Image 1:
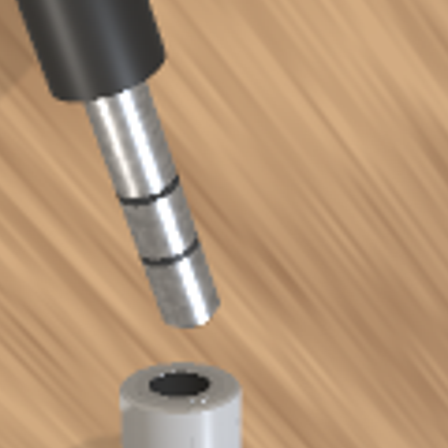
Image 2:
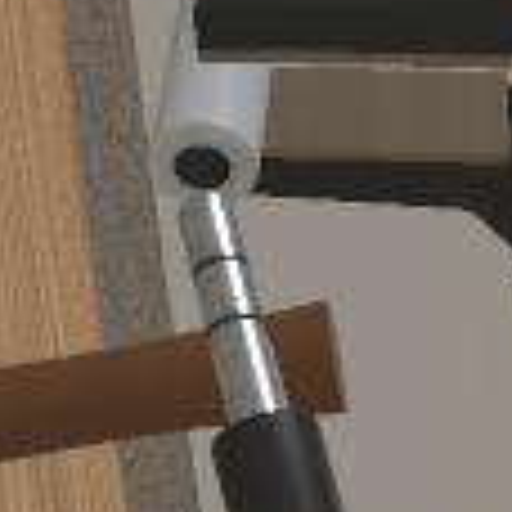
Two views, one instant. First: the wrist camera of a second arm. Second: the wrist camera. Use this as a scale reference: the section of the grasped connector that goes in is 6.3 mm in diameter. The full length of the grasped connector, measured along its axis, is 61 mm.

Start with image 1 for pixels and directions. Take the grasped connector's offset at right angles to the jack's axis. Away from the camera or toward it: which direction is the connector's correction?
Away from the camera.
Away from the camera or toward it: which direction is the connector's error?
Toward the camera.
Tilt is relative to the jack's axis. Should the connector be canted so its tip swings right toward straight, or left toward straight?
Left
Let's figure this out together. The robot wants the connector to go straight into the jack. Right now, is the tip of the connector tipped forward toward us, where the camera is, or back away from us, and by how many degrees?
Back away from us, 16 degrees.
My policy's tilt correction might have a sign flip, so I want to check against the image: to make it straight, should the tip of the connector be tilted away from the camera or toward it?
The tip should be tilted toward the camera.
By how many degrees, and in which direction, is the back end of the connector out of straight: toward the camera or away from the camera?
16°, toward the camera
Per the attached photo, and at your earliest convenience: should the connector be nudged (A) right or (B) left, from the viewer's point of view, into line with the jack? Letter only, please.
B
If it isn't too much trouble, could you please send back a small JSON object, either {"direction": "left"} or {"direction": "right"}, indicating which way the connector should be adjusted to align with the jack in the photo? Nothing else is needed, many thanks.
{"direction": "left"}
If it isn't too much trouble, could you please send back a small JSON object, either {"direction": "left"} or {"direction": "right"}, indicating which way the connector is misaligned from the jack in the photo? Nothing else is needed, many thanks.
{"direction": "right"}
